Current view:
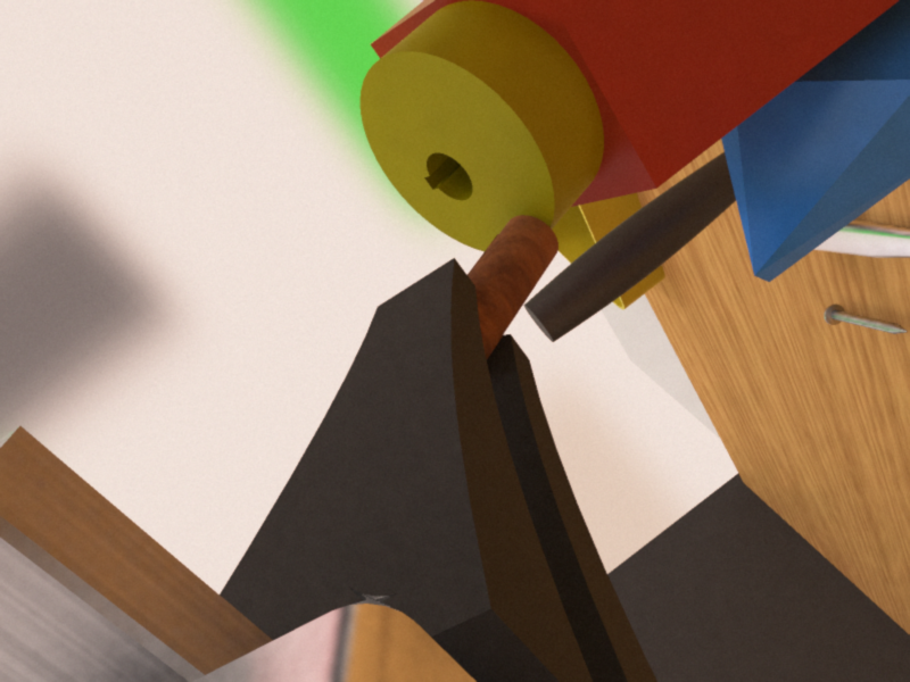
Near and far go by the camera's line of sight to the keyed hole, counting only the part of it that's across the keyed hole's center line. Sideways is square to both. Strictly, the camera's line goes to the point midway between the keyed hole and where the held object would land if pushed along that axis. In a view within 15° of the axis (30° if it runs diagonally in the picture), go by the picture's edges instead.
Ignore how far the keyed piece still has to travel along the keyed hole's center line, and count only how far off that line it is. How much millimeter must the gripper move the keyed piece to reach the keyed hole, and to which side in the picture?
21 mm to the left

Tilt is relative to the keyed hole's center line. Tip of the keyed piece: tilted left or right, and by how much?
Left by 3°

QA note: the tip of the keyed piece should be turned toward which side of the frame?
Right

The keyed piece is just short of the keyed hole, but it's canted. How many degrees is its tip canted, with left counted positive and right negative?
+3°

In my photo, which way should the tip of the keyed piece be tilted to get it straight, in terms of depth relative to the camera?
Toward the camera

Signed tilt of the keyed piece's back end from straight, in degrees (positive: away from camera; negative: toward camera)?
-9°

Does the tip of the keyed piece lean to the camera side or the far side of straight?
It leans to the far side, by 9°.

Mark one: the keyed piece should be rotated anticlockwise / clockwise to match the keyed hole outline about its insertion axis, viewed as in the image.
anticlockwise

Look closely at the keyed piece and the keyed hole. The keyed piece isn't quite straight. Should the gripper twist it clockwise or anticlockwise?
anticlockwise
